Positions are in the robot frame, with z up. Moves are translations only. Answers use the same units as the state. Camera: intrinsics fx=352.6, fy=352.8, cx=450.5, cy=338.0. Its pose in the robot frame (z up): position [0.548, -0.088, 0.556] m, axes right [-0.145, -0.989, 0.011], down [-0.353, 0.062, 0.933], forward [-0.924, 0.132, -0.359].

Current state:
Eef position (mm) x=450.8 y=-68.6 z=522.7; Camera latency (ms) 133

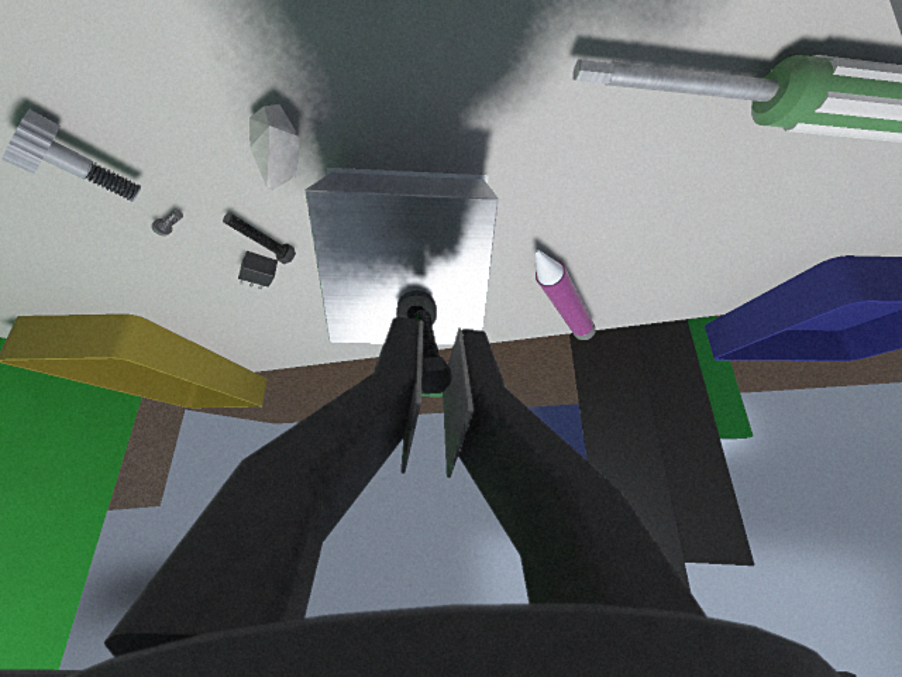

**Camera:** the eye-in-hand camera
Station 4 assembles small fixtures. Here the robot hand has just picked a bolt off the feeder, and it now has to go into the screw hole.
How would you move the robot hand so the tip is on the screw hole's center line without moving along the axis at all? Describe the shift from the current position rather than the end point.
x=-3.3 y=3.0 z=2.8
